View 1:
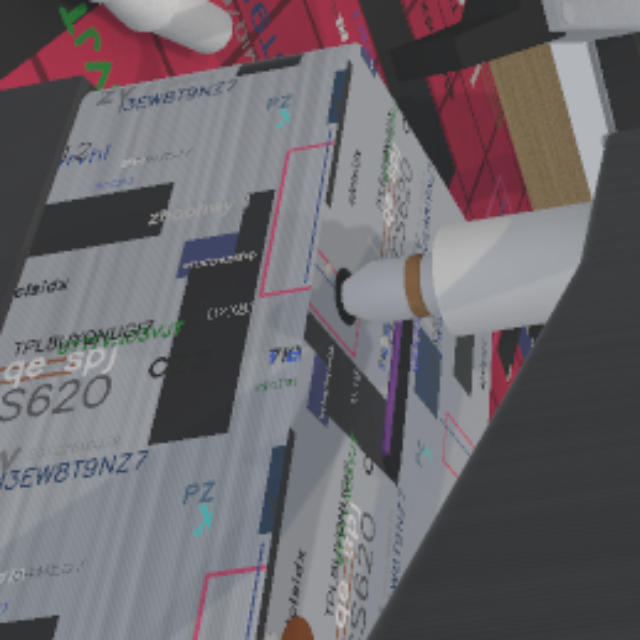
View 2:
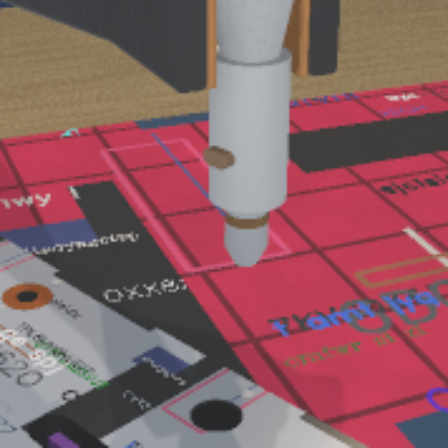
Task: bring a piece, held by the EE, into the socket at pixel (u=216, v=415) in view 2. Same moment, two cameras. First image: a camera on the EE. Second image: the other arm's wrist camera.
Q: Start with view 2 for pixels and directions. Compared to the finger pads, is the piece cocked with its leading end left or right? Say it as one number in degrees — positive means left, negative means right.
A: 0
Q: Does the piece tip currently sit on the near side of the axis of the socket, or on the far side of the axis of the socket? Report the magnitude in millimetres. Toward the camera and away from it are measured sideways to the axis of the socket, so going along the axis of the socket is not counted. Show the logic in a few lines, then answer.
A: View 2: leading end at (245, 261), socket at (216, 415)
View 1: leading end at (348, 296), socket at (346, 296)
Let g be the gap along the axis, d the offset away from view 2's camera, and s the offset to the right in view 2
s ≈ 3.7 mm
In view 2 it looks 25.8 mm out along the axis: 0.78 g + 0.62 d - 0.01 s = 25.8
In view 1 it looks 0.2 mm out along the axis: 0.92 g - 0.38 d - 0.05 s = 0.2
Solving: g = 11.6 mm, d = 27.1 mm
Answer: Far side, 27.1 mm
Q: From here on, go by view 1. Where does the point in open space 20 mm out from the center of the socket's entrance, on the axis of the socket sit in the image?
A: (487, 273)
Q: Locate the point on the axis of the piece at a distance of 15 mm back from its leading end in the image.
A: (475, 276)
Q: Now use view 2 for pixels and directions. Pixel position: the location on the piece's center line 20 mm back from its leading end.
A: (248, 151)
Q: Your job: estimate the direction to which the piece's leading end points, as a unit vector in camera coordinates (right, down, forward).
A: [0.02, 0.92, 0.40]
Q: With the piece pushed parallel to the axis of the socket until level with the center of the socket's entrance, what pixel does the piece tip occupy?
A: (243, 319)
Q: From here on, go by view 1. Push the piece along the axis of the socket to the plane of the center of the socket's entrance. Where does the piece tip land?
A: (252, 312)
